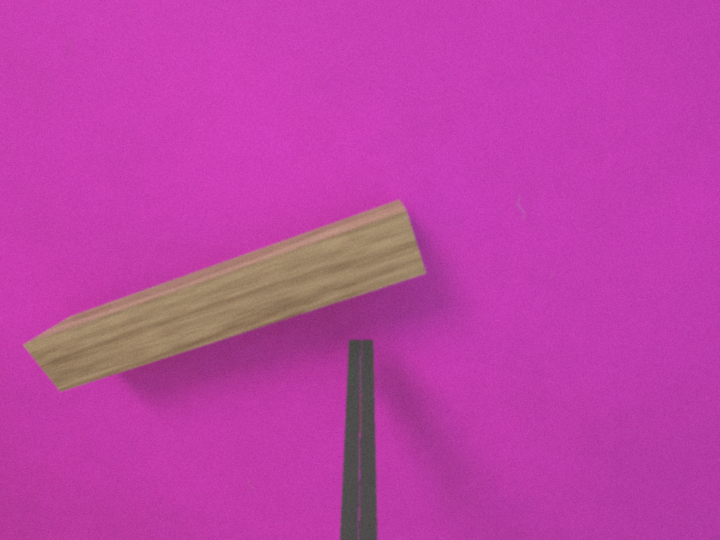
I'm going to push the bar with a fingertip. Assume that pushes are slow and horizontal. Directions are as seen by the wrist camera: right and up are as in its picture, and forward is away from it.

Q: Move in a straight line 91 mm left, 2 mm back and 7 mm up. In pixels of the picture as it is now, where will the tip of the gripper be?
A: [123, 336]

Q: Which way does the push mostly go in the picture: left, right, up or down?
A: left

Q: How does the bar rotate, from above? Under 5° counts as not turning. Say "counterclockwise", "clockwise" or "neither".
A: clockwise

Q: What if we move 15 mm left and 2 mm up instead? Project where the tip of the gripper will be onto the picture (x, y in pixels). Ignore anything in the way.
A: [321, 348]

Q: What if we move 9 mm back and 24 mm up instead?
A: [361, 293]

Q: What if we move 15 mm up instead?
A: [361, 314]
